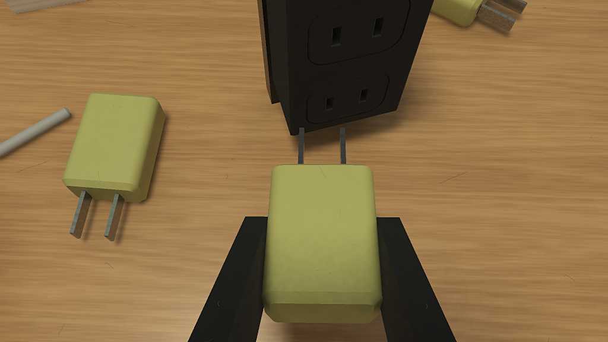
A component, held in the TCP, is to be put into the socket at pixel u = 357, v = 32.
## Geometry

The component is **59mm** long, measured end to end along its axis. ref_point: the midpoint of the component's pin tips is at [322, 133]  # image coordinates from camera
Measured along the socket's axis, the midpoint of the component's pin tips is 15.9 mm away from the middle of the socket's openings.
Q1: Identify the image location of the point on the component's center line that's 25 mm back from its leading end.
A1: [321, 198]

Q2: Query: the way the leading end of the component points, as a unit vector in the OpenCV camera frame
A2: [0.02, -0.79, 0.61]

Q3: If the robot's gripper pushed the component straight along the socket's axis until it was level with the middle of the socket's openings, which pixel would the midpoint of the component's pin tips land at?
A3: [308, 93]

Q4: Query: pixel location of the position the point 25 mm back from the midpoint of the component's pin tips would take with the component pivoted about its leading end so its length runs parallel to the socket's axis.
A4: [346, 204]

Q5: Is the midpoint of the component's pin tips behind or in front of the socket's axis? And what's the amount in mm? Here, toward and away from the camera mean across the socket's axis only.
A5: Behind, 20 mm

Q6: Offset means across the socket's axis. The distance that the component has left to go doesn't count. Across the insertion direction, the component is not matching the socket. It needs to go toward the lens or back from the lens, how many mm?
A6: Toward the lens, 20 mm.

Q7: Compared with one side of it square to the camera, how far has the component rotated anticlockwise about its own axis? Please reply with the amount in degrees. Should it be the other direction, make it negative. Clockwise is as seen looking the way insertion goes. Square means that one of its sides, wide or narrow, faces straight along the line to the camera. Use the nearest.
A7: 0.0

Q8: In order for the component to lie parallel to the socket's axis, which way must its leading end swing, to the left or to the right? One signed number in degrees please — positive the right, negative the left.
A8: -12.9

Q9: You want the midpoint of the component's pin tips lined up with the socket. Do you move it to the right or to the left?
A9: Right

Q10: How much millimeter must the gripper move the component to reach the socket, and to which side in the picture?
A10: 21 mm to the right

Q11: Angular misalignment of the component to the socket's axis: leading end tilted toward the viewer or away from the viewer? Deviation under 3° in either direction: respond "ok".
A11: Away

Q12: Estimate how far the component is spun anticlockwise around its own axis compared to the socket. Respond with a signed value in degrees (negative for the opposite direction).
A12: 0.5
